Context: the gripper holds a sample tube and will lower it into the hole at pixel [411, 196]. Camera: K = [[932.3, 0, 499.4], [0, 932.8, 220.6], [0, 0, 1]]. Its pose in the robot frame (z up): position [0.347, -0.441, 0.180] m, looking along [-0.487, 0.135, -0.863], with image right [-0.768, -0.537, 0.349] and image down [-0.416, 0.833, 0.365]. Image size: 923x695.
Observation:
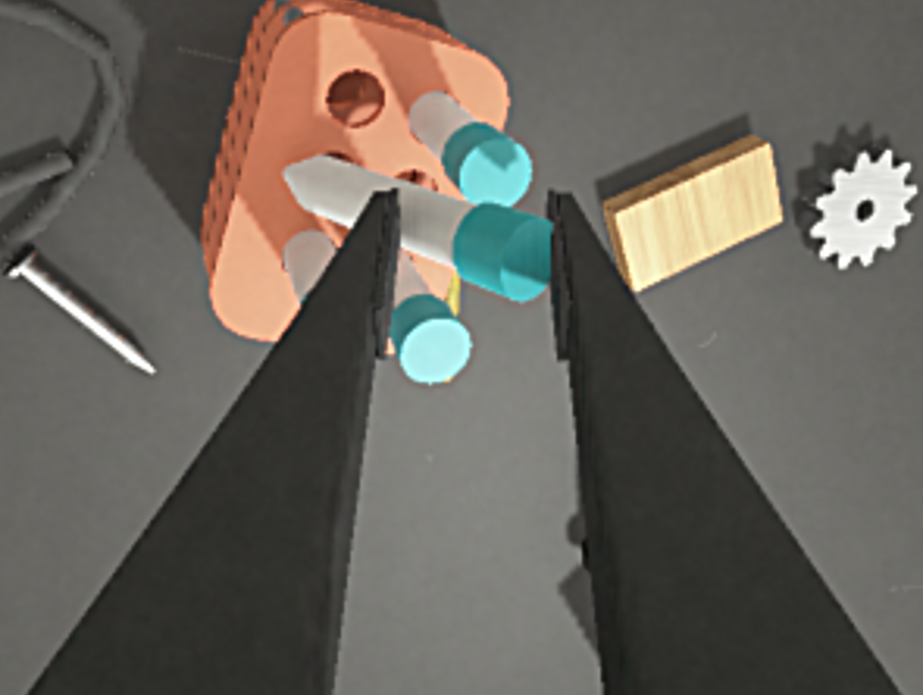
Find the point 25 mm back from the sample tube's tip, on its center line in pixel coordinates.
[364, 199]
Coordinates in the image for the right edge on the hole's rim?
[438, 192]
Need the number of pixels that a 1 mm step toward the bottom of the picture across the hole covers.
4.2
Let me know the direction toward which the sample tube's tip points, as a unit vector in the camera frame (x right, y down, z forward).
[-0.72, -0.24, 0.66]
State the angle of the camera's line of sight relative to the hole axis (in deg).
26°
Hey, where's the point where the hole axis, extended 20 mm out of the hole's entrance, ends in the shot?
[437, 230]
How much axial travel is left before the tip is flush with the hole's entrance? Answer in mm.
2.0 mm
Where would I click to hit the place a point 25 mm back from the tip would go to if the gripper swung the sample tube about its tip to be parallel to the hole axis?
[310, 216]
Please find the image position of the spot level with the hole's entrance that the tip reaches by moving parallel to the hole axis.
[287, 169]
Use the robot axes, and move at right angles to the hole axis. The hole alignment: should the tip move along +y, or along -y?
-y
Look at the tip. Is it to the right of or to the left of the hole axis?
left
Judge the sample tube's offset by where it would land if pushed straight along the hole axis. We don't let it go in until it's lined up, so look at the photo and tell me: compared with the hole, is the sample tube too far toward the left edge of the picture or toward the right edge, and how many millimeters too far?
Toward the left edge, 26.3 mm
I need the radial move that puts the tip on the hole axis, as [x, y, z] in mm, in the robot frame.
[-27.1, -7.2, 0.0]
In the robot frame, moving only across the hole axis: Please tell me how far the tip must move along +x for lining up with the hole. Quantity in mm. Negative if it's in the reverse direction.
-27.1
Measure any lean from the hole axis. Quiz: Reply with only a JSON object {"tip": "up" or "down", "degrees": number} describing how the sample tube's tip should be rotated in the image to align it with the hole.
{"tip": "up", "degrees": 2}
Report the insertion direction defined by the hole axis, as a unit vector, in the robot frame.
[0.00, 0.00, -1.00]
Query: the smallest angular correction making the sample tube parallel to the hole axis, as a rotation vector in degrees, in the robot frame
[-16, 19, 0]
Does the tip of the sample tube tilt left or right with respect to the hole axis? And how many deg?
left, 25°
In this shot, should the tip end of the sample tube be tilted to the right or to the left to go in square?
It should be tilted to the right.
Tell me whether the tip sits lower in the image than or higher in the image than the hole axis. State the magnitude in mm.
higher, 9.6 mm
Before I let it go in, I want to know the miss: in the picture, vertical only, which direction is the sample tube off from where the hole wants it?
Up
